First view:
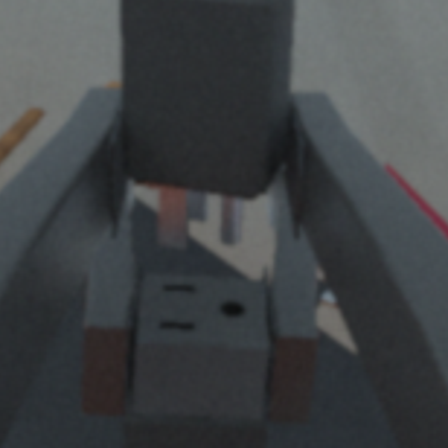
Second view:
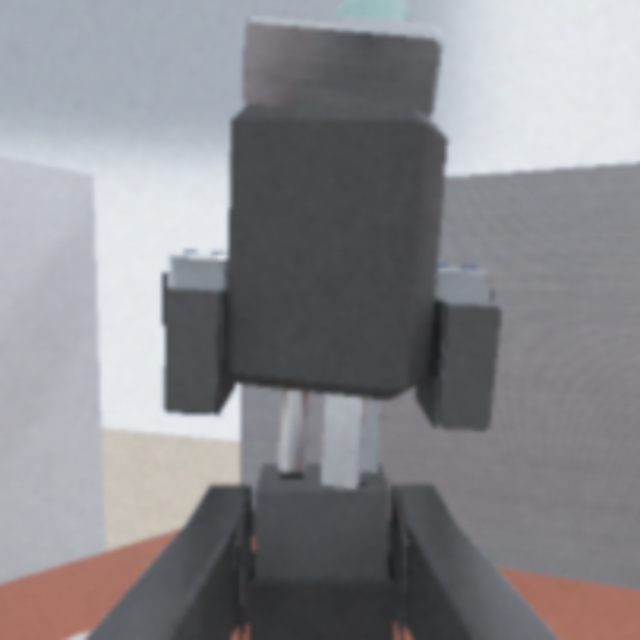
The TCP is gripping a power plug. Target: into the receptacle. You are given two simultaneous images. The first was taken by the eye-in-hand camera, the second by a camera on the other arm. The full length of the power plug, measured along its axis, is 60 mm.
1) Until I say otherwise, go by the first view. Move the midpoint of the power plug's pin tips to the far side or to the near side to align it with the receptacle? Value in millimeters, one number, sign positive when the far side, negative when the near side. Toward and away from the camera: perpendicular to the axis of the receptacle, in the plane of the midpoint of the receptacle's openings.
-19.1

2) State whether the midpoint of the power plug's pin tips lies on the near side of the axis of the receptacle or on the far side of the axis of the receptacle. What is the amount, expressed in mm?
Far side, 19.1 mm

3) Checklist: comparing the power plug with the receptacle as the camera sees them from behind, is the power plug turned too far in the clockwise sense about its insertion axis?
Yes

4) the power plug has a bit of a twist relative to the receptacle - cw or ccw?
cw

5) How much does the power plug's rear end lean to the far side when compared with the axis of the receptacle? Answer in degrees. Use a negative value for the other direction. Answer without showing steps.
0

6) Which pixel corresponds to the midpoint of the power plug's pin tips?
(205, 237)

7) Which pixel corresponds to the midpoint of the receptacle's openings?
(204, 307)

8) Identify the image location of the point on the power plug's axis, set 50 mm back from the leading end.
(209, 21)

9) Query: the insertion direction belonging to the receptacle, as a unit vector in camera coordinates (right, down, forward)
[-0.09, 0.94, 0.34]

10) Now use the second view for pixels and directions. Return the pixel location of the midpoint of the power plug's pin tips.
(322, 475)

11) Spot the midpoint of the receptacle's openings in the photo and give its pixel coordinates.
(321, 476)

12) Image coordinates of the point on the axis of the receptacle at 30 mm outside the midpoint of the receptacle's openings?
(321, 324)

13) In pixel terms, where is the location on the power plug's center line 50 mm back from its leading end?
(339, 179)

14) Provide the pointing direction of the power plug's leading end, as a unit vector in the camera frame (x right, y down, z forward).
[-0.06, 0.97, 0.25]

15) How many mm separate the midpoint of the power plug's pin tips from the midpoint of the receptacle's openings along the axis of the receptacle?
5.0 mm

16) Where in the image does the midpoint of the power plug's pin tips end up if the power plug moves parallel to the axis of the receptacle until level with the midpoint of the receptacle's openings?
(322, 502)

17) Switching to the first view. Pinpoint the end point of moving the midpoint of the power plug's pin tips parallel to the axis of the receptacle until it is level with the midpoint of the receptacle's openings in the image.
(204, 256)

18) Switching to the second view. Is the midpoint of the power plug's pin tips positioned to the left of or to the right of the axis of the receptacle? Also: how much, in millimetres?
Right, 0.2 mm
